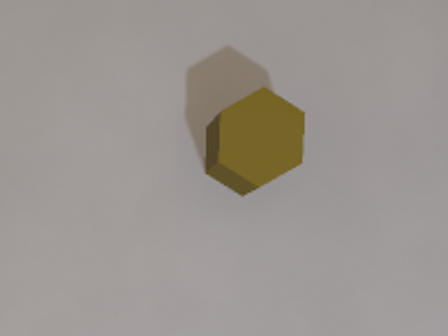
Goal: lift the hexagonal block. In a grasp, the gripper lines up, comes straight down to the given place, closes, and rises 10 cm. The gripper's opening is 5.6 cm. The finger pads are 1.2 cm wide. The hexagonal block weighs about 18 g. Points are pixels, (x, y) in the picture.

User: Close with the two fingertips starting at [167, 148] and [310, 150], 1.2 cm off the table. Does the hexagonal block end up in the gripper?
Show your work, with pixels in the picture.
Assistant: Way in: clear.
The fingers overlap it by 1.1 cm from their tips.
Width at the pads: 3.0 cm
Once gripped, the pads press on it head-on.
Weight: about 18 g
Center of mass: [252, 144], 0.2 cm horizontally from the middle of where it's gripped
The pads can hold that.
Answer: Yes
